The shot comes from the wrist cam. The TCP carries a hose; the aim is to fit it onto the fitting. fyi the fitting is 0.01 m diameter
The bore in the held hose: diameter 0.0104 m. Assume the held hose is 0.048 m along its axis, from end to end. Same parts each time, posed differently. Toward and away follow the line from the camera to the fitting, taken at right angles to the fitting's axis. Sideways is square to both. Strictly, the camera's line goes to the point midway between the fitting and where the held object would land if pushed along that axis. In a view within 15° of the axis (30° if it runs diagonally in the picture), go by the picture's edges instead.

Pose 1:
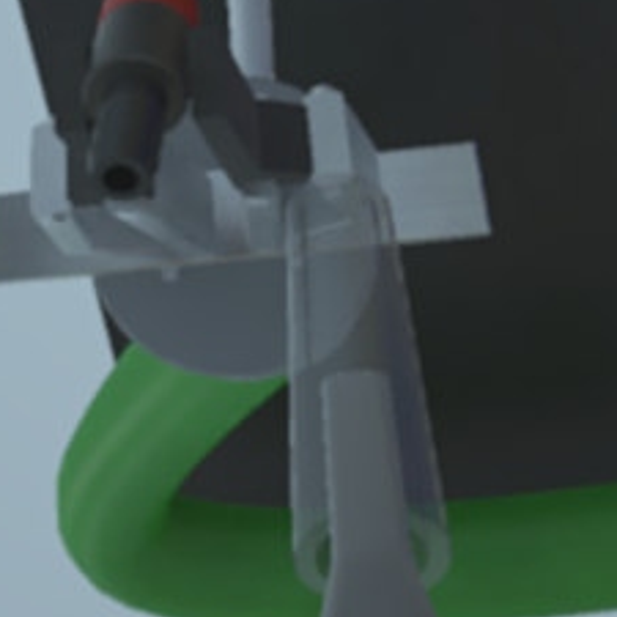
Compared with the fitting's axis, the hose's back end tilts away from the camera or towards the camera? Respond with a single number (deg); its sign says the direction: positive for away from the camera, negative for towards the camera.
-2
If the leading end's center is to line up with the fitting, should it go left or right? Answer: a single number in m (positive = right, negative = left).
-0.029
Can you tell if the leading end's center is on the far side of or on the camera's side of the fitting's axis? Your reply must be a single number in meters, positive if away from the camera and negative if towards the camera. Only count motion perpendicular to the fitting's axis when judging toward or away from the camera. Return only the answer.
+0.005
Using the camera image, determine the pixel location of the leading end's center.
[338, 213]

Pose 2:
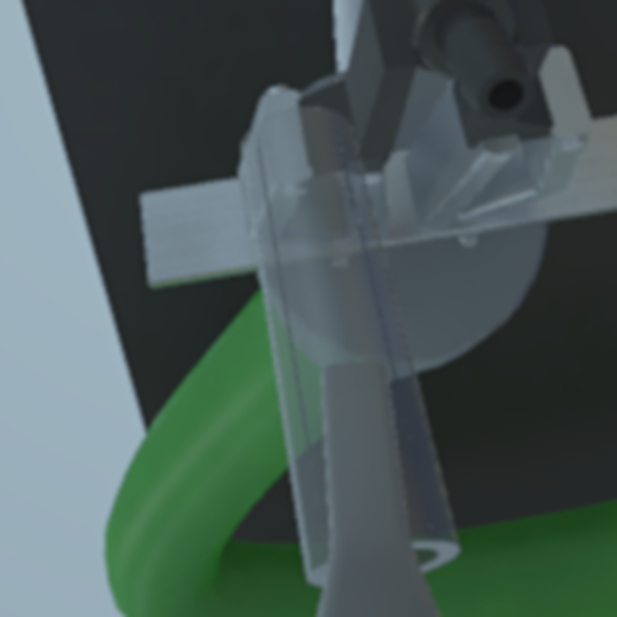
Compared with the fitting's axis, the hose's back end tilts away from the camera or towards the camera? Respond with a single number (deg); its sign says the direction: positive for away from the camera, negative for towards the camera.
+20
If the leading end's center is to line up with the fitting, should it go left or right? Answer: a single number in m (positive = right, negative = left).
+0.027
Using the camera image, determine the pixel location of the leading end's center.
[297, 140]

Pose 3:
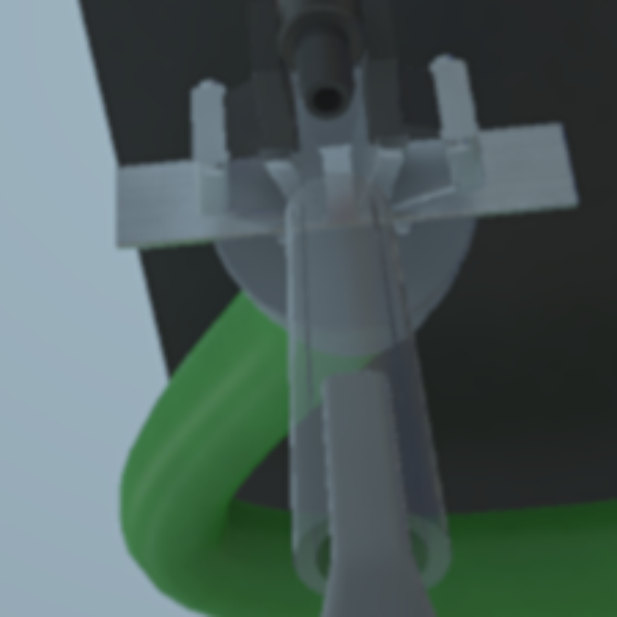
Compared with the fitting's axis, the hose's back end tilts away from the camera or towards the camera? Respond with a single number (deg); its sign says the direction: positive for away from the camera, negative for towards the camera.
0
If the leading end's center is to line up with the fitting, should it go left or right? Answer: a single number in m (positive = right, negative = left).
0.000
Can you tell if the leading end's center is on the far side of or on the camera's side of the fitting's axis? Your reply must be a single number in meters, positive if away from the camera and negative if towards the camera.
0.000
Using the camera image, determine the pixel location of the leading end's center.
[338, 213]

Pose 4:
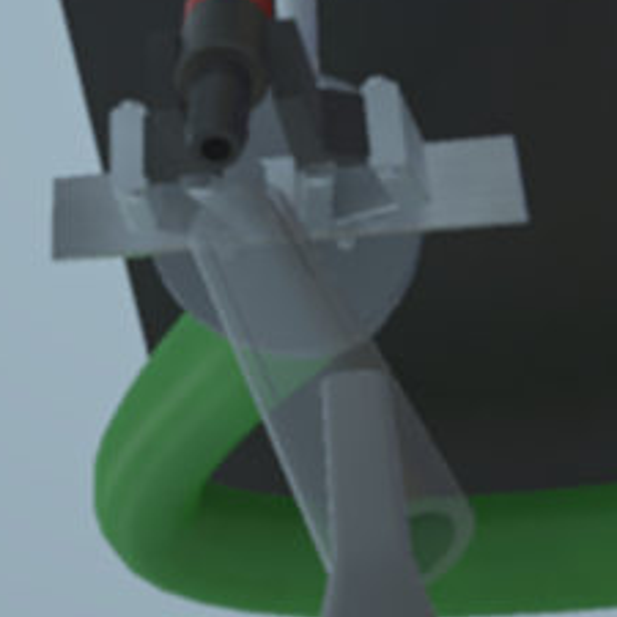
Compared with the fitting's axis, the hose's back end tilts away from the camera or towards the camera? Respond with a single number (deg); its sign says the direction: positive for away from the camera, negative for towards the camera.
-4
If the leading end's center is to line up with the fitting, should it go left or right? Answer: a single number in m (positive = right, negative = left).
-0.004
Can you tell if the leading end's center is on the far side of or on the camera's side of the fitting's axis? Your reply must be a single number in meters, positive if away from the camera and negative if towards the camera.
-0.002
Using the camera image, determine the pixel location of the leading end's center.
[240, 223]

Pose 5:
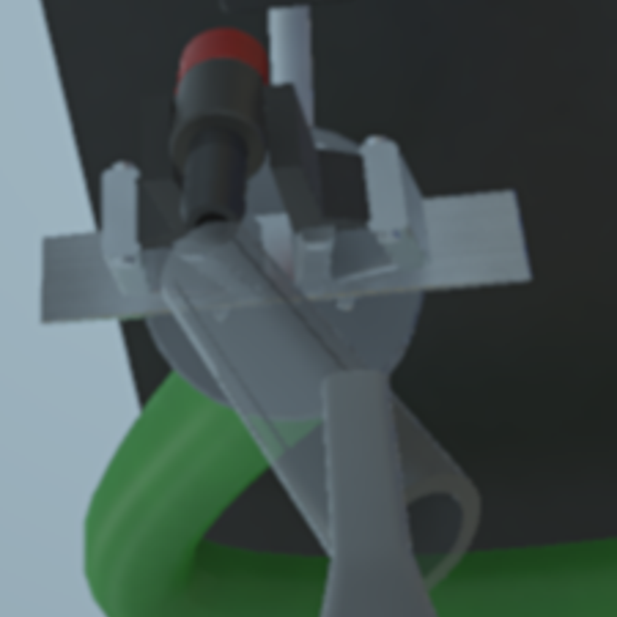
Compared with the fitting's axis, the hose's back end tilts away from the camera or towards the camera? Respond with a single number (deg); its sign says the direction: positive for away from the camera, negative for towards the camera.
-11
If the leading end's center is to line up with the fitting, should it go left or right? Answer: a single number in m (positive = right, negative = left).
0.000
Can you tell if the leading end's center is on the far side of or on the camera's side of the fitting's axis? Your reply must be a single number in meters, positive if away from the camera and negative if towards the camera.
-0.001
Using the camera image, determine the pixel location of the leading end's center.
[210, 268]

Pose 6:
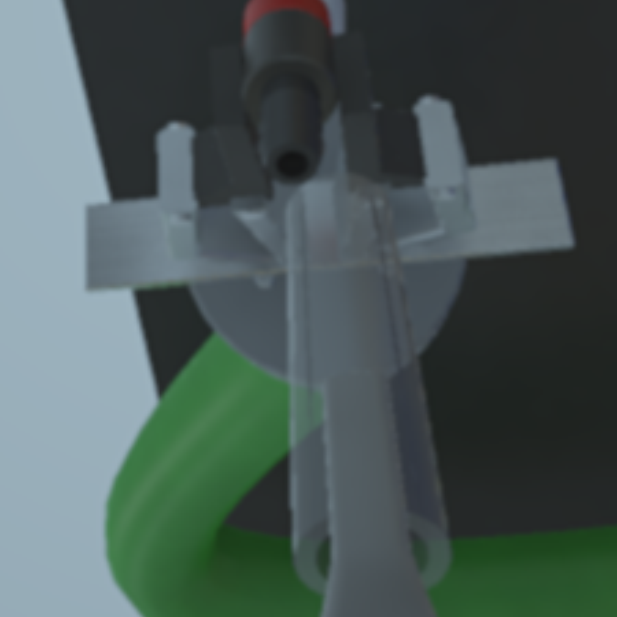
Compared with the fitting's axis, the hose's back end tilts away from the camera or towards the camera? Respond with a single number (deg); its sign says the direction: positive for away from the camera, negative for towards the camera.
0
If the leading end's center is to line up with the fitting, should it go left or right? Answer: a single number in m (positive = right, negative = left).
-0.006
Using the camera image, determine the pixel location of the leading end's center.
[338, 213]

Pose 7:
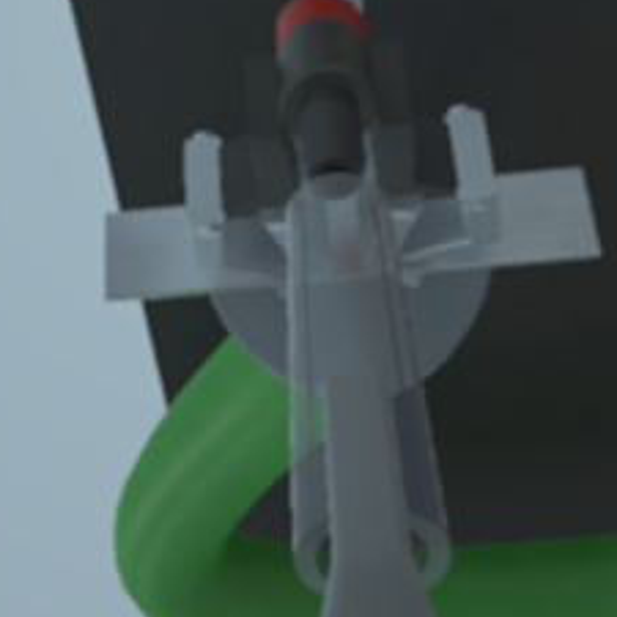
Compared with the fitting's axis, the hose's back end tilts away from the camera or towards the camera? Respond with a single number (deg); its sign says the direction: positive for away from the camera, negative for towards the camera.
0
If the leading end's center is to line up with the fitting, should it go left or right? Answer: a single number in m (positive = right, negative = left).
0.000
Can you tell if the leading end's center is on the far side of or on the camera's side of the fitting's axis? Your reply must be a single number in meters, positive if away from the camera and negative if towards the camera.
0.000
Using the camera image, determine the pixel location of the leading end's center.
[338, 214]

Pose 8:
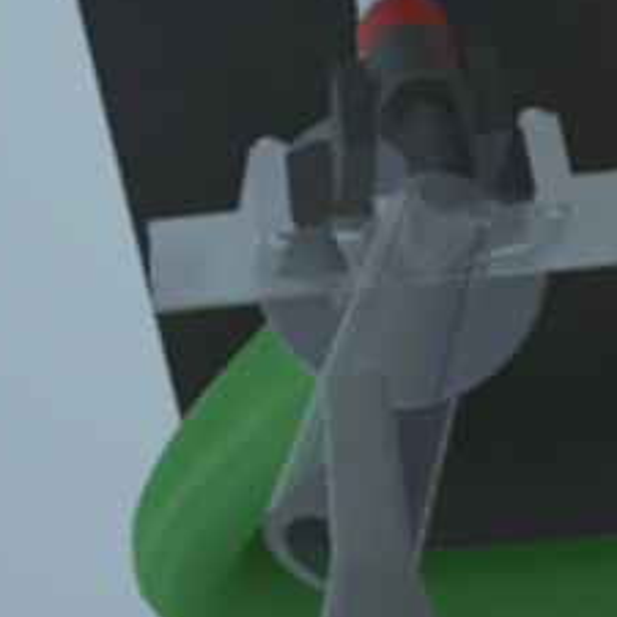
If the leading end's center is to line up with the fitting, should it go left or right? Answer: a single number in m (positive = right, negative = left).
+0.001
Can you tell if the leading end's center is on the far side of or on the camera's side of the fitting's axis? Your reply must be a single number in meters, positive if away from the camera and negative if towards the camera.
-0.001
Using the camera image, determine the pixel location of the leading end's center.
[444, 213]
